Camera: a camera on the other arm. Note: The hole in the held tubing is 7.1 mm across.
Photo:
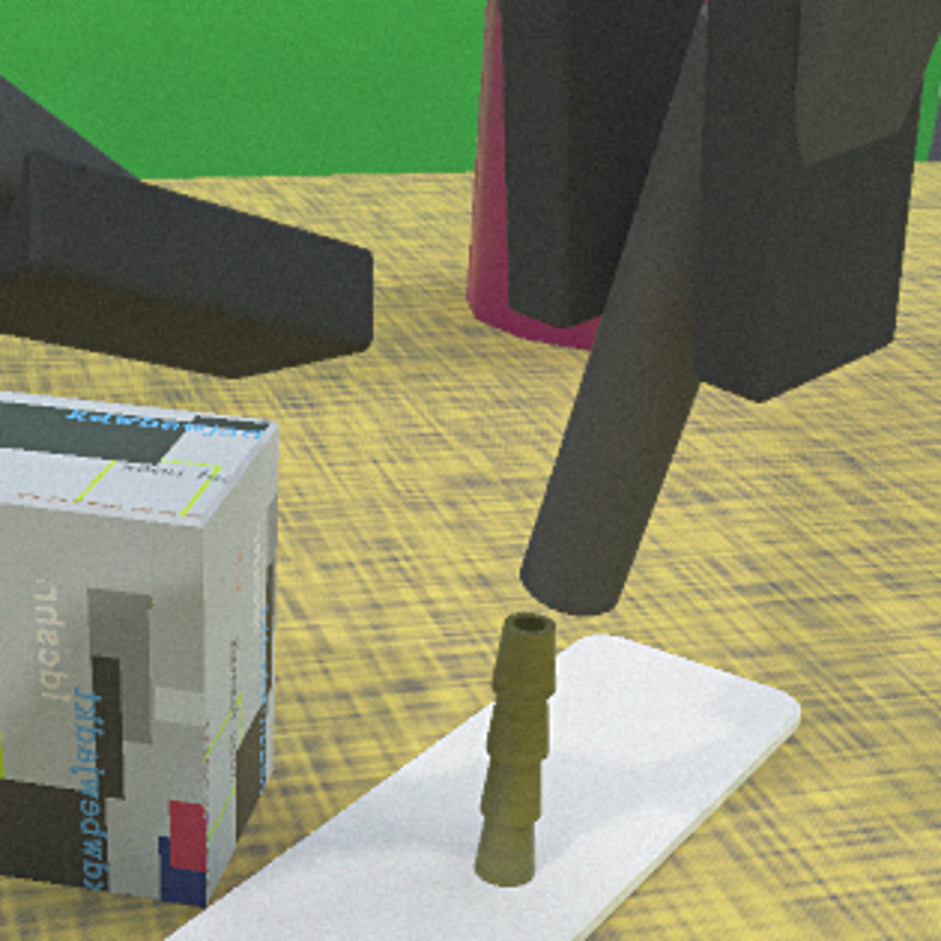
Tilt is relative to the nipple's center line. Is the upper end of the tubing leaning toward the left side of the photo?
No
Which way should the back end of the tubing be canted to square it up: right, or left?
It should be canted left.
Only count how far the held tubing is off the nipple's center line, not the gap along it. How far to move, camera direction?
6.3 mm away from the camera.
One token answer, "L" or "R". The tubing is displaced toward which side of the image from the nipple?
R
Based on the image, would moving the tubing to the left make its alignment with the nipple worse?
No
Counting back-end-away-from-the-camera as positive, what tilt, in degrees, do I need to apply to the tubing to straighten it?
10 degrees
